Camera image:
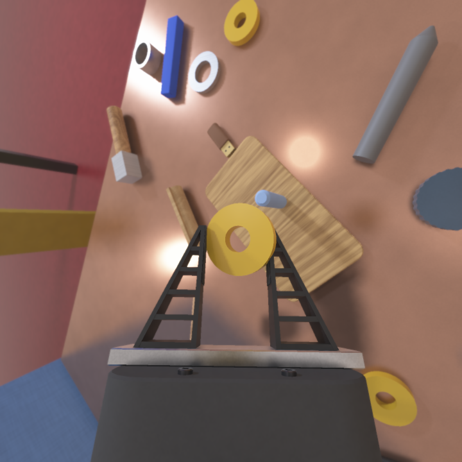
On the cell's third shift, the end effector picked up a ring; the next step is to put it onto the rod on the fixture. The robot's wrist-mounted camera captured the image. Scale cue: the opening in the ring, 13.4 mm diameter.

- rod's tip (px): (261, 197)
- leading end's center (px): (241, 239)
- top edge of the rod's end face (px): (261, 192)
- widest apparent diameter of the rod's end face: 11 px
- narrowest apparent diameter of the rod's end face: 10 px
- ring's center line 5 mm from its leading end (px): (238, 239)
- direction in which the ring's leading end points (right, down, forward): [0.38, 0.09, 0.92]
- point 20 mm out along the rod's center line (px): (249, 195)
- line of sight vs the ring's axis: 20°
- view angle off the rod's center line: 23°
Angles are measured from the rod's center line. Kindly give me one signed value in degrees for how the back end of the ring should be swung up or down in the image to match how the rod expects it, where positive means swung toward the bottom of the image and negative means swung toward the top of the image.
+8°
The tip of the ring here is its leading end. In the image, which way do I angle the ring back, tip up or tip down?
Tip up
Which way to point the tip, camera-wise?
Toward the camera.
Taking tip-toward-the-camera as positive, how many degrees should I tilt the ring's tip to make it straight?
8 degrees
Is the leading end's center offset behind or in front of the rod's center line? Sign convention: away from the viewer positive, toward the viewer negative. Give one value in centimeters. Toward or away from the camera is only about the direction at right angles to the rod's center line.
-0.98
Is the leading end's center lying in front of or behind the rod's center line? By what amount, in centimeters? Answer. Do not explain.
0.98 cm in front
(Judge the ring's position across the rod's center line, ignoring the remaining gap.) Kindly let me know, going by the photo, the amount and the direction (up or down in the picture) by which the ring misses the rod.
Down, 25.9 mm
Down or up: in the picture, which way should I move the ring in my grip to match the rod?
up
